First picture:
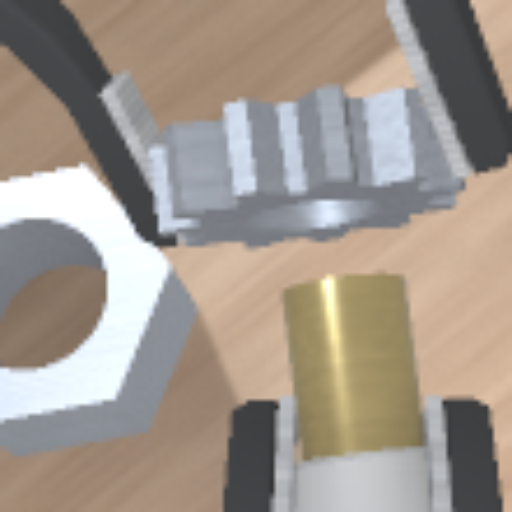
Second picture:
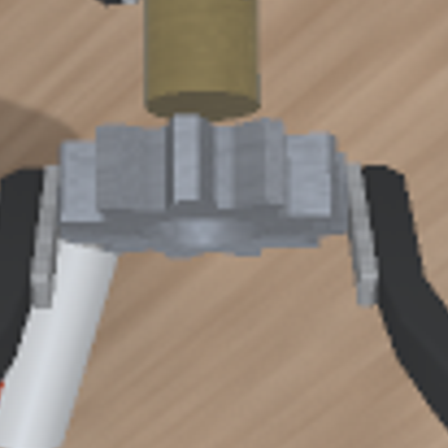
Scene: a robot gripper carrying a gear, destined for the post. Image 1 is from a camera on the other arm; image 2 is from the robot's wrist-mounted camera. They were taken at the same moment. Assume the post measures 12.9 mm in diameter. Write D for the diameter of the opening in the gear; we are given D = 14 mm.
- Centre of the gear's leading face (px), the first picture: [313, 215]
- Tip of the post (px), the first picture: [343, 286]
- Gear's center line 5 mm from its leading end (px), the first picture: [306, 166]
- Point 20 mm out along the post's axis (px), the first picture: [320, 96]
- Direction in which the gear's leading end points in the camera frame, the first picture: [0.13, 0.99, -0.03]
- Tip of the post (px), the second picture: [202, 107]
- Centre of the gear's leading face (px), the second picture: [201, 155]
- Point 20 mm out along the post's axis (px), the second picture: [204, 285]
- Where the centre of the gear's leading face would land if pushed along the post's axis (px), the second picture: [201, 94]
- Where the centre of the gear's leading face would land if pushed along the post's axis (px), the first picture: [321, 281]
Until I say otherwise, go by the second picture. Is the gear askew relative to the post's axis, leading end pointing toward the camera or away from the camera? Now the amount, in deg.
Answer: 1.2° away
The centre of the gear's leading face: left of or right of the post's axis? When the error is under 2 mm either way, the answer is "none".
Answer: none
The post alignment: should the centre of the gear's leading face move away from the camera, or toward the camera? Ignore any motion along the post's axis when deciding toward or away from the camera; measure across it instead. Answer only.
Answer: Away
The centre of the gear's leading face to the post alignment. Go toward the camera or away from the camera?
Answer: Away
